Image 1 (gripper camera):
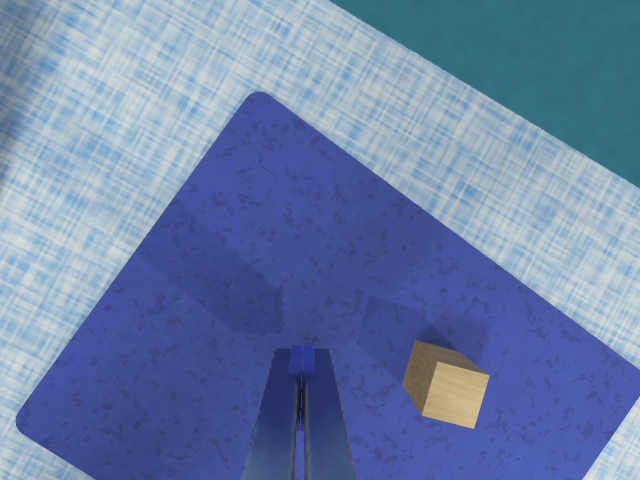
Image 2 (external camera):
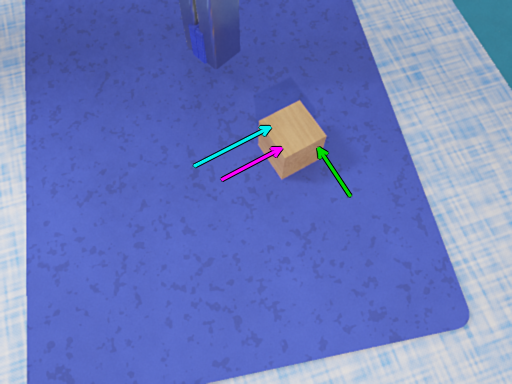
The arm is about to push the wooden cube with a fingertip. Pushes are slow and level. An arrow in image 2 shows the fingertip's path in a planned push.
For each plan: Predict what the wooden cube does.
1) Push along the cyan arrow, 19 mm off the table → It slides, and turns clockwise by about 15° (seen from above).
